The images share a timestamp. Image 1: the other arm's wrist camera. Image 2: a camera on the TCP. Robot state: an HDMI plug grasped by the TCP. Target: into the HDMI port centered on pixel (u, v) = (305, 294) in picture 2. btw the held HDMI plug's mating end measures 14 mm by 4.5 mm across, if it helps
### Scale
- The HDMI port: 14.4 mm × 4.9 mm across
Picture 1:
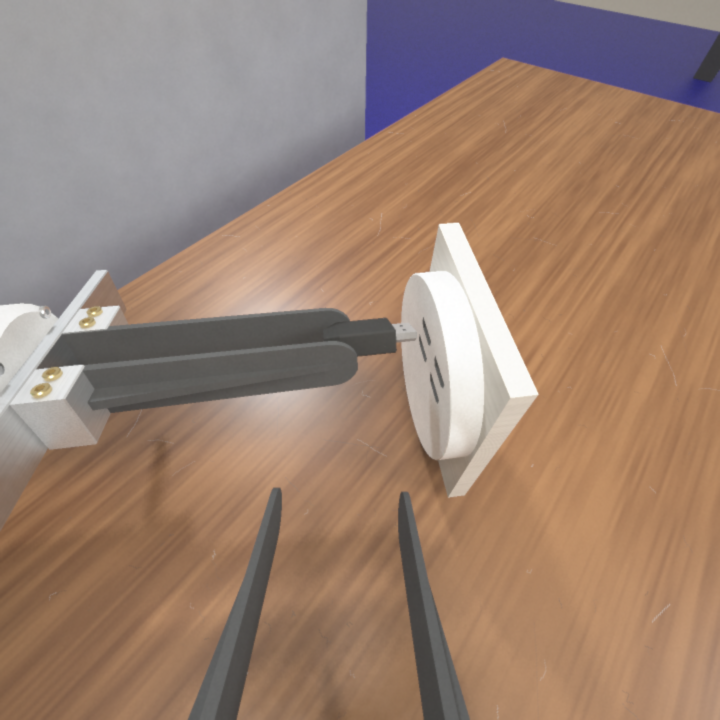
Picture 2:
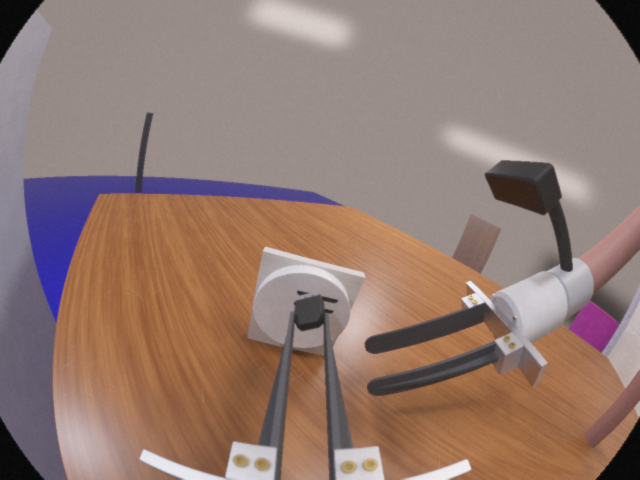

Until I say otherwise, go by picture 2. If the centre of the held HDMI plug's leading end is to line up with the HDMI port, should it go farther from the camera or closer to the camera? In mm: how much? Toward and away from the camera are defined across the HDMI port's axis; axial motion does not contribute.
Farther, 4.2 mm
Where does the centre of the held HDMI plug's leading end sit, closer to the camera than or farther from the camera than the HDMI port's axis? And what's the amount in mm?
Closer, 4.2 mm
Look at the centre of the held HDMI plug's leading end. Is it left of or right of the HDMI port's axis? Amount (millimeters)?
Right, 4.0 mm
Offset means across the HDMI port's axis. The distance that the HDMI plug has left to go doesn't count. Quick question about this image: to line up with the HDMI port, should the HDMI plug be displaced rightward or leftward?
It should be displaced leftward.
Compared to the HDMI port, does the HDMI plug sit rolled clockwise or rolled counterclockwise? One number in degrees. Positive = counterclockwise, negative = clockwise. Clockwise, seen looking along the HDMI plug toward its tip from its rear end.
34
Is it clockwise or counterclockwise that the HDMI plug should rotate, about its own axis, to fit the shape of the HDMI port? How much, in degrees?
Clockwise, 34 degrees
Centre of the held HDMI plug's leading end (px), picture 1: (412, 332)
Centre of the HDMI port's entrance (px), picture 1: (426, 332)
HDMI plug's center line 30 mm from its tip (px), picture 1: (341, 339)
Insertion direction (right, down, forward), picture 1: [0.99, -0.11, 0.08]
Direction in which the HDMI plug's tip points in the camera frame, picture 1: [0.99, -0.11, 0.08]
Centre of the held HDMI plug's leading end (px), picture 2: (310, 295)
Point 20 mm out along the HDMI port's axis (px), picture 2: (304, 308)
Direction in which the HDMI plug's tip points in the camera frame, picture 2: [-0.02, -0.35, 0.94]
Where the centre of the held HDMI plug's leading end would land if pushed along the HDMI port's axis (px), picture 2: (310, 290)
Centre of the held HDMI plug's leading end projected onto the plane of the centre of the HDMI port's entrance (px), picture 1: (429, 330)
